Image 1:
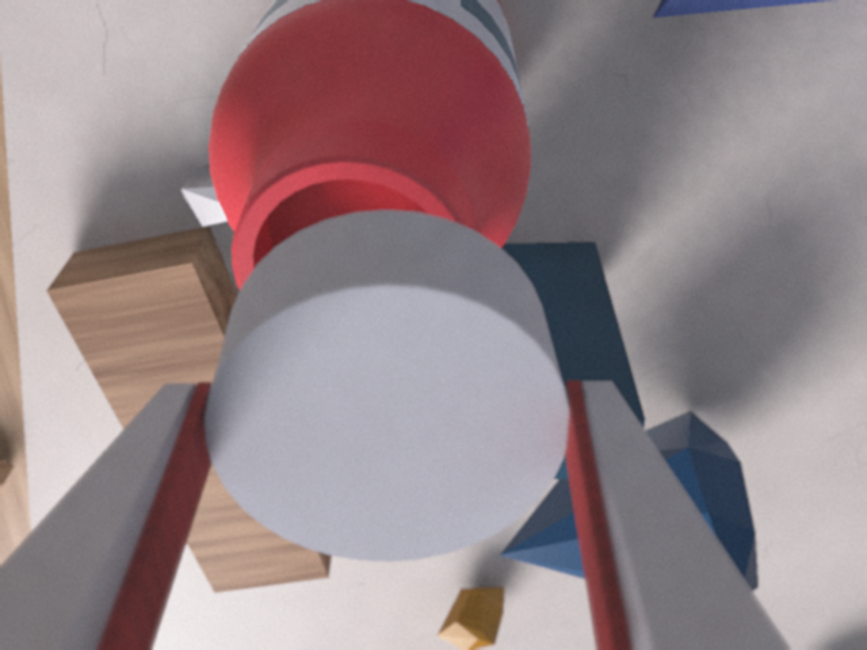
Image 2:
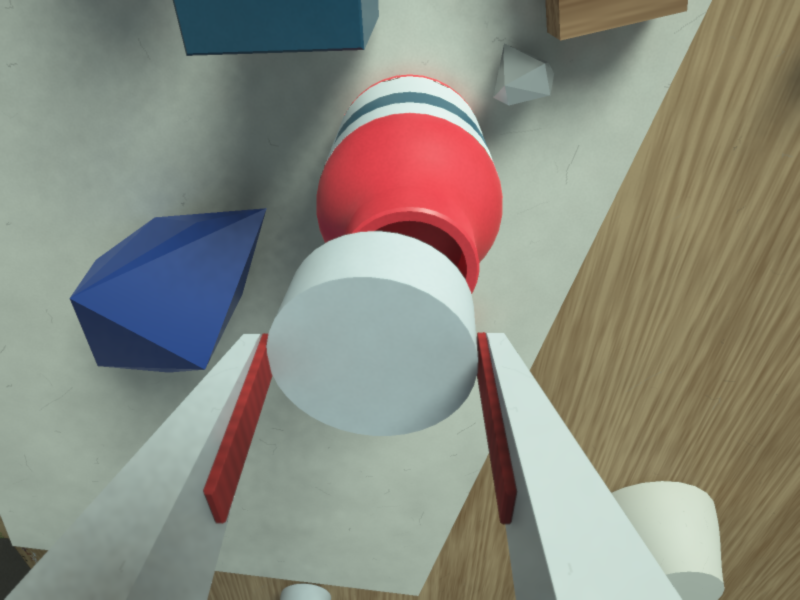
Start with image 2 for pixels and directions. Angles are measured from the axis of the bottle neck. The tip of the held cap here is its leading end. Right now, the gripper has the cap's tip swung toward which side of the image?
Right
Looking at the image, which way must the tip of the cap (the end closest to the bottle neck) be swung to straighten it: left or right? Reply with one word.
left
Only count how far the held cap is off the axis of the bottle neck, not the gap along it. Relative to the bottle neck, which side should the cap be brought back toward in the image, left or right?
Right
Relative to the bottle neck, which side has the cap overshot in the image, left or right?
Left
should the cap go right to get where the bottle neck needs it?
yes
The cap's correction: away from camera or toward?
Away from the camera.
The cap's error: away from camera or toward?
Toward the camera.
